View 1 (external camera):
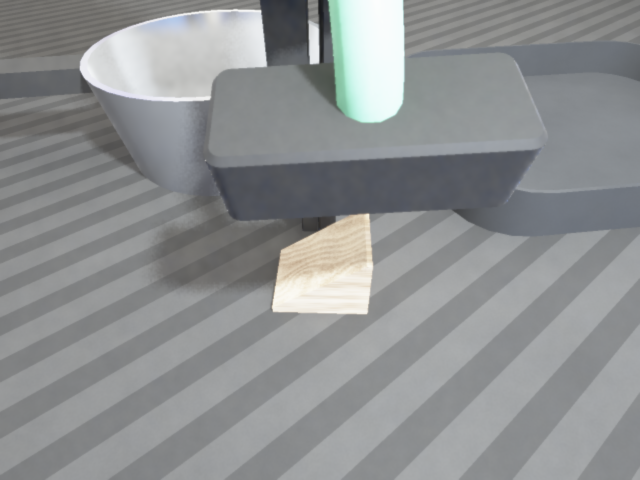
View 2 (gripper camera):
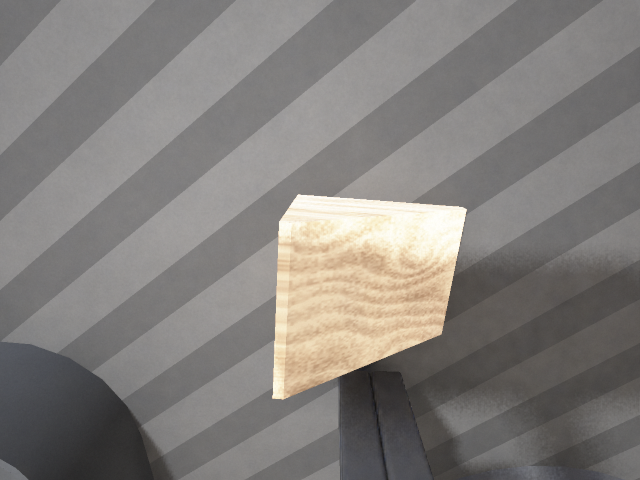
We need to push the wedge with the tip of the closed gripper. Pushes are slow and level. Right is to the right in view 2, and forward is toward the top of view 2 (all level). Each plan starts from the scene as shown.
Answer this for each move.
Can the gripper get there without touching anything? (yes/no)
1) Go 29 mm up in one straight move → yes
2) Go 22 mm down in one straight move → no
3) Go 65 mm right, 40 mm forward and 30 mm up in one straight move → yes
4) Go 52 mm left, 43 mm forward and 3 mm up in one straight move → no
